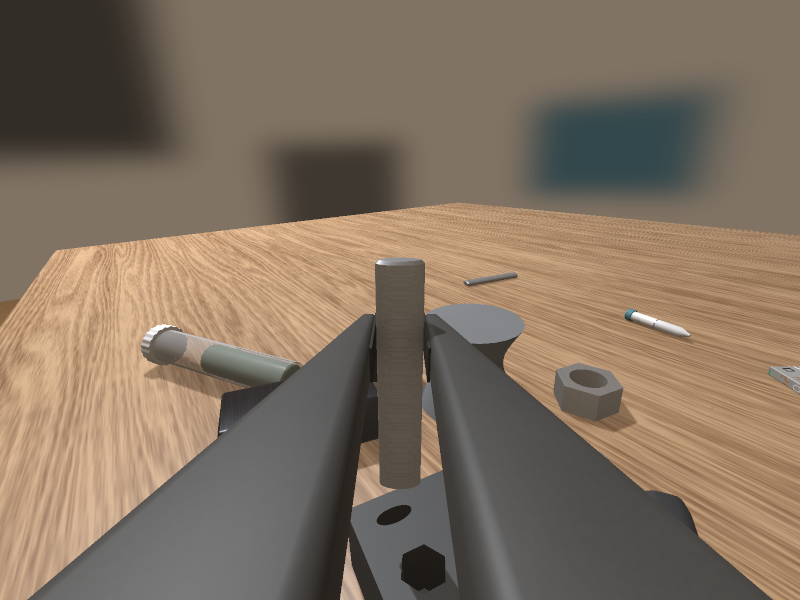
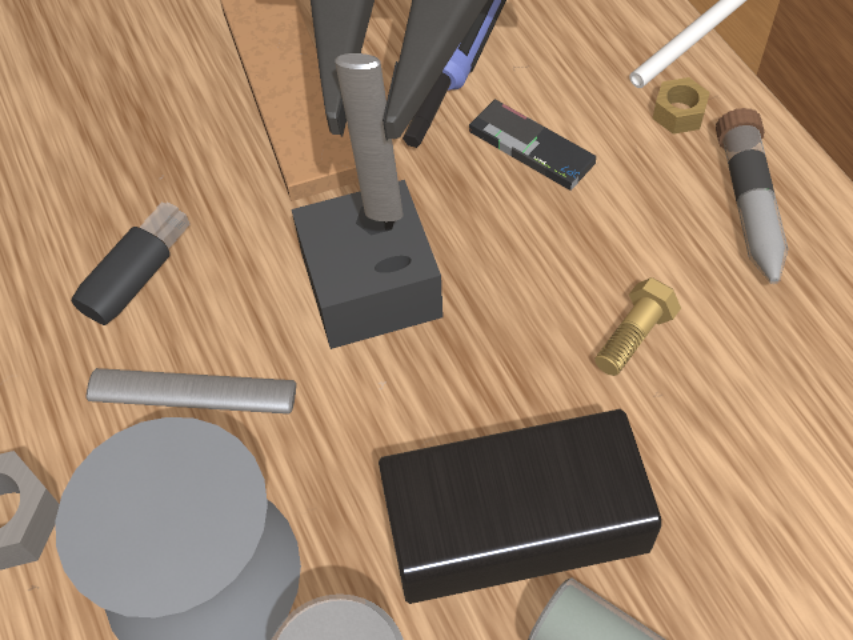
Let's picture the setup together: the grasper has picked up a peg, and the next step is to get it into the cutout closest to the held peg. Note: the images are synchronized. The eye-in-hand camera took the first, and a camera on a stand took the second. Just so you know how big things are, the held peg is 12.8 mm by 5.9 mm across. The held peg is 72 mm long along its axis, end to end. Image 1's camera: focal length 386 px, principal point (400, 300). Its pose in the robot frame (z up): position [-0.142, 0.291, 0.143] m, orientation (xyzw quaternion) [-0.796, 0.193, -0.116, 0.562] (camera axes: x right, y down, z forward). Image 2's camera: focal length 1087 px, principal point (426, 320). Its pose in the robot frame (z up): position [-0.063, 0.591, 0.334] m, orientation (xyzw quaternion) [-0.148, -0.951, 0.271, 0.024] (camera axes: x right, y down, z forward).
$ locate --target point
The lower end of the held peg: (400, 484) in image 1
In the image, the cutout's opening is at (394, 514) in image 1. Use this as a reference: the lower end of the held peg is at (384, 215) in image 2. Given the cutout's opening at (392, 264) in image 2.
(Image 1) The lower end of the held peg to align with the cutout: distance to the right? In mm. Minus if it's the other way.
-2
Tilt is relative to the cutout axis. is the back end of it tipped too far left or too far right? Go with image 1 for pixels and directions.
right
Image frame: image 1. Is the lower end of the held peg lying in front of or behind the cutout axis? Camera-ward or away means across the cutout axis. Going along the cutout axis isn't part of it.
in front
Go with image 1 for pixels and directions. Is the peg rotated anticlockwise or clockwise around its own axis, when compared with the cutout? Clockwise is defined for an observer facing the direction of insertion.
clockwise
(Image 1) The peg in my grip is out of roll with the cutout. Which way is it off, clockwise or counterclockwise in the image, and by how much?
Clockwise, by 26°.
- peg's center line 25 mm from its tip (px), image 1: (400, 416)
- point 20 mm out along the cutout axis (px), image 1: (391, 469)
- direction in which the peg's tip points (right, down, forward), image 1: [0.00, 0.94, 0.33]
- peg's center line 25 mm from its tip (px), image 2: (376, 167)
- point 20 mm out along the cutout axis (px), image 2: (389, 229)
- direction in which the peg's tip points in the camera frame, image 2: [0.07, 0.51, 0.86]
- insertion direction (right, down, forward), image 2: [0.04, 0.52, 0.85]
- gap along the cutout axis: 19 mm
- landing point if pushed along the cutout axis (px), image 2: (388, 249)
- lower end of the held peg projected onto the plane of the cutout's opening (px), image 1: (401, 529)
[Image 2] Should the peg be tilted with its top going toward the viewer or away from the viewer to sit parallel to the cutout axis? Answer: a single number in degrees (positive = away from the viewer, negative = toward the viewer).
0
